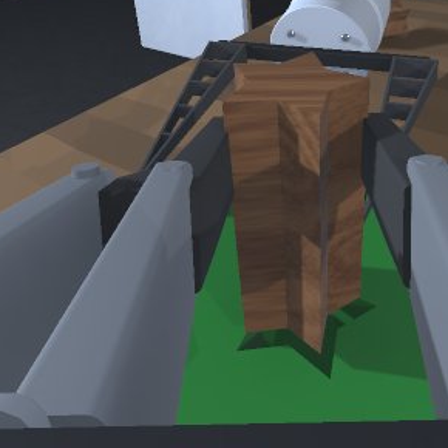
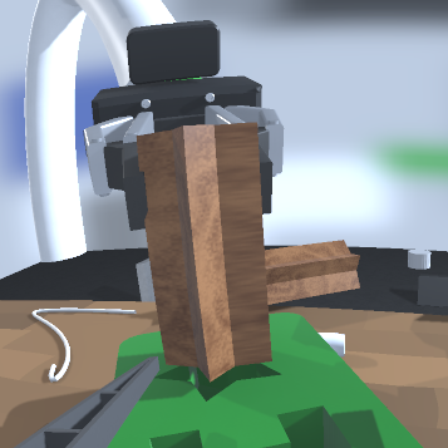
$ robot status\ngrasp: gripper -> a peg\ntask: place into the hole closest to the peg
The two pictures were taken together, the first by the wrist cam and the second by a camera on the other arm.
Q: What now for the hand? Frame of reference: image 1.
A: It's lined up and straight, so push it straight in.

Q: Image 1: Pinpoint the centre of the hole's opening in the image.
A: (301, 307)

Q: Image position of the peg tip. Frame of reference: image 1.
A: (298, 298)

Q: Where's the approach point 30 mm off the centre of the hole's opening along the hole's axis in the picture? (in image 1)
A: (300, 240)

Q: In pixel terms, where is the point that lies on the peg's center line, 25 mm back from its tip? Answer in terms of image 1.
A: (296, 242)

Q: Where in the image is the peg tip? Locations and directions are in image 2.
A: (220, 355)

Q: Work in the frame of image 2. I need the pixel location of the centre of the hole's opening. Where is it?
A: (219, 366)

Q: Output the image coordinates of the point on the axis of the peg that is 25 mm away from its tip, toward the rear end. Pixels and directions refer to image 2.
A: (213, 291)

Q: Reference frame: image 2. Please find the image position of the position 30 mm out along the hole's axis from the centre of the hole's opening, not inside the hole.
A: (210, 290)

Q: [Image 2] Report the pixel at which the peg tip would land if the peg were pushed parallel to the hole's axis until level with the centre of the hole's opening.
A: (222, 366)

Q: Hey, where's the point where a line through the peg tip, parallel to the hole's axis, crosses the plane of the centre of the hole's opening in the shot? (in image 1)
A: (298, 307)

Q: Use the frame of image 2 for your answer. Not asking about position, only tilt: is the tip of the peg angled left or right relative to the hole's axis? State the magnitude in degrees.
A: 0 degrees
